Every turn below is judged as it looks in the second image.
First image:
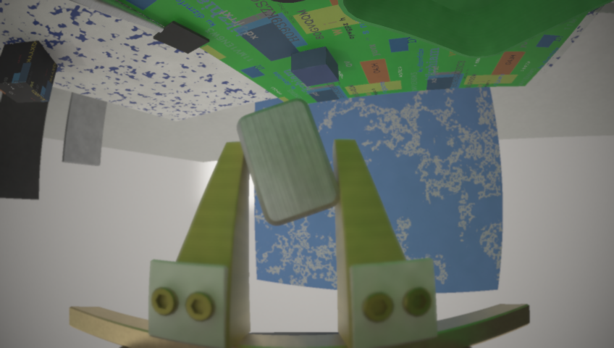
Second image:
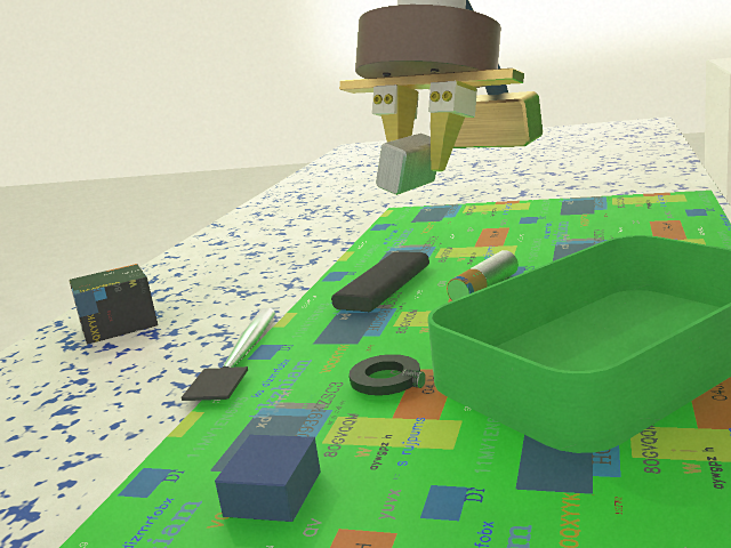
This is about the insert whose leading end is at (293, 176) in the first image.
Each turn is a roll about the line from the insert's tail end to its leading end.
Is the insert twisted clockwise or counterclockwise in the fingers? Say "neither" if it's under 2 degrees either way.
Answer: Clockwise
